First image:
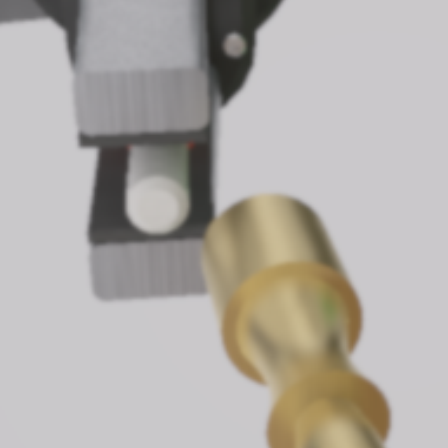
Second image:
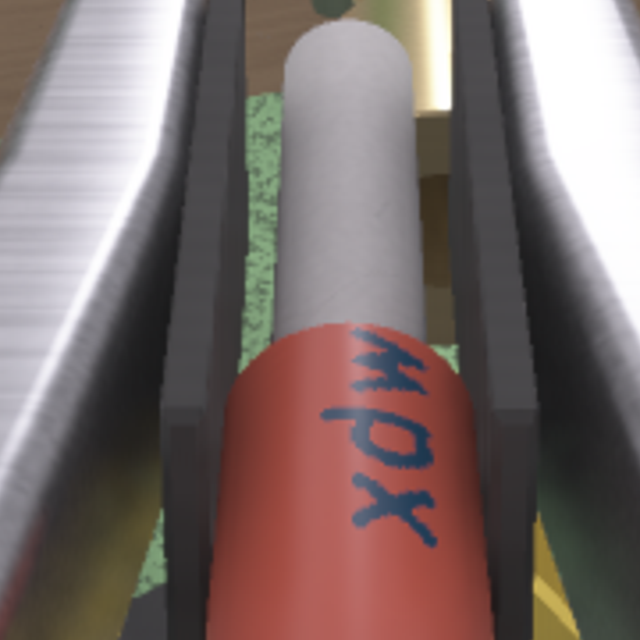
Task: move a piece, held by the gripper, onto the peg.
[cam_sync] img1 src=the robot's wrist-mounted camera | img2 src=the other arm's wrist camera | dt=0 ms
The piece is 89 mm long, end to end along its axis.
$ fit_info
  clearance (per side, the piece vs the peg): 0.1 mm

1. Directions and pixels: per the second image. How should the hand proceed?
Swing the piece's back end 5° towards the camera, pivoting on its leading end. Shift the piece 5.9 mm left and 14.9 mm towards the camera. Then push it straight on.
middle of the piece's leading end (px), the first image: x=266, y=252
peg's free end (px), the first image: x=157, y=209
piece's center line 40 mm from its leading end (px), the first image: x=319, y=399
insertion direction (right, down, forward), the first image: [-0.13, -0.40, 0.91]
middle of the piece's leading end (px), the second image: x=441, y=231
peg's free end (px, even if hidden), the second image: x=348, y=65
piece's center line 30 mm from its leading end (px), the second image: x=427, y=40
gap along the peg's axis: 2.4 mm
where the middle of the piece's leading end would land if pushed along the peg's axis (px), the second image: x=443, y=252
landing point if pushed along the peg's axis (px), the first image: x=265, y=245
